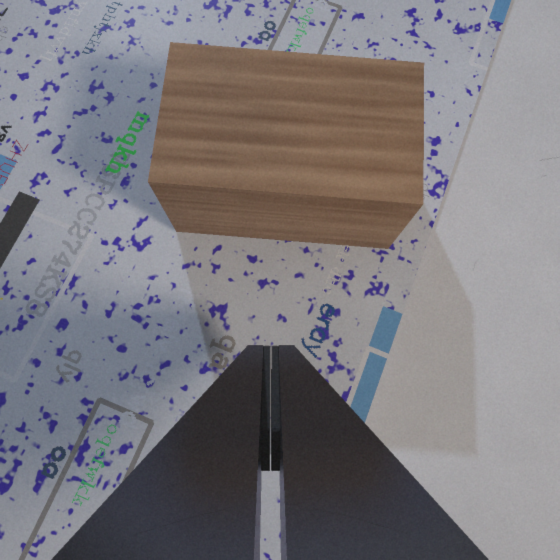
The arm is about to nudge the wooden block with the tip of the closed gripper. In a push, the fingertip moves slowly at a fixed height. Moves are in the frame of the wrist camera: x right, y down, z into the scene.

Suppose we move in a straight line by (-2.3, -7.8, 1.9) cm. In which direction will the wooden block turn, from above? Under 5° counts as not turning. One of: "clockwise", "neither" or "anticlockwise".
clockwise

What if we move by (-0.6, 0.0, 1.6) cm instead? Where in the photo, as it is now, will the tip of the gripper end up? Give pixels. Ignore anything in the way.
(254, 354)
